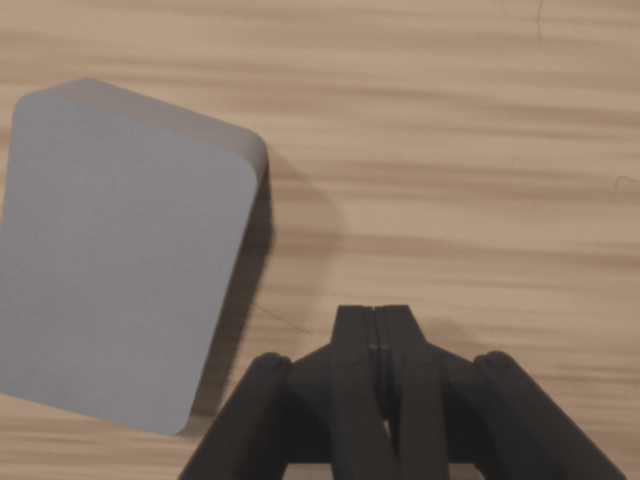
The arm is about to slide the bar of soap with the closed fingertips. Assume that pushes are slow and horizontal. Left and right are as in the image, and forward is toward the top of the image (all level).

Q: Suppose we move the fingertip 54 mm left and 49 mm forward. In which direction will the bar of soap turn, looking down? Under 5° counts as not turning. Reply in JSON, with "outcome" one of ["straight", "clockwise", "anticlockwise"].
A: {"outcome": "anticlockwise"}

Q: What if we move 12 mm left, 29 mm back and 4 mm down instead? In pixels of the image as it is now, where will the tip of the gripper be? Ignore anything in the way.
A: [322, 421]

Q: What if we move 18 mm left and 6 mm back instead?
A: [301, 359]
